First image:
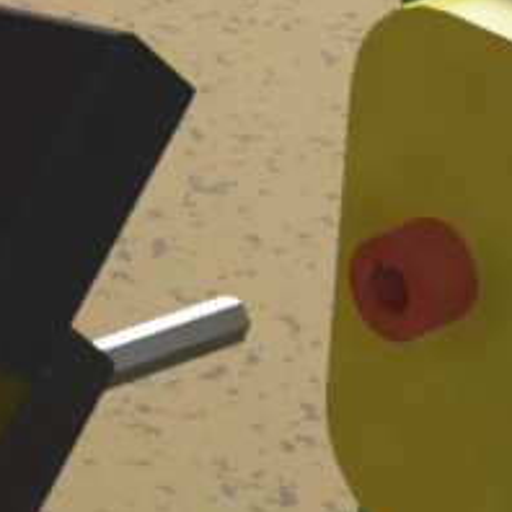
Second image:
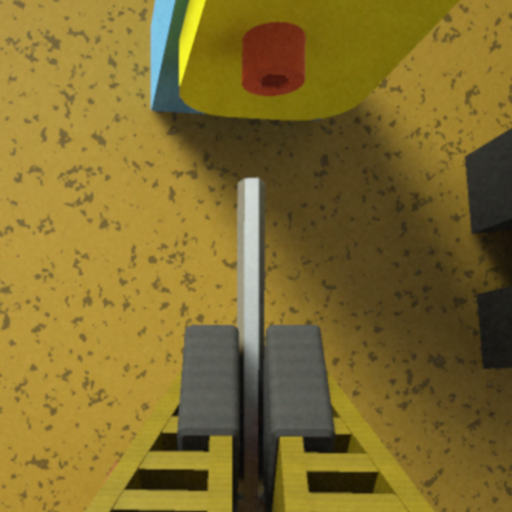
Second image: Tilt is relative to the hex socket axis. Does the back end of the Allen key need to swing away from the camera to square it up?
Yes

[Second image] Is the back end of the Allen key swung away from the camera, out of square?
No

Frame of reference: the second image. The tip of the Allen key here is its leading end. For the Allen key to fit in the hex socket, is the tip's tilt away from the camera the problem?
Yes

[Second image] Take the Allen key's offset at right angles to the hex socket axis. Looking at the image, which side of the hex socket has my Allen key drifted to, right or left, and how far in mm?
Left, 2.4 mm

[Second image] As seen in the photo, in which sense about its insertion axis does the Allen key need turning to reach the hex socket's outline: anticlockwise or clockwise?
clockwise

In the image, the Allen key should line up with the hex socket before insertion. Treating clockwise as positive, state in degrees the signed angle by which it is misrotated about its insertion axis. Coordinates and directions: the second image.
-11.9°

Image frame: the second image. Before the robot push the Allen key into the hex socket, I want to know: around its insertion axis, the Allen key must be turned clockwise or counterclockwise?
Clockwise

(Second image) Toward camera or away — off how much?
1.3 mm toward the camera.

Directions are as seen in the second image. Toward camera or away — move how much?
1.3 mm away from the camera.
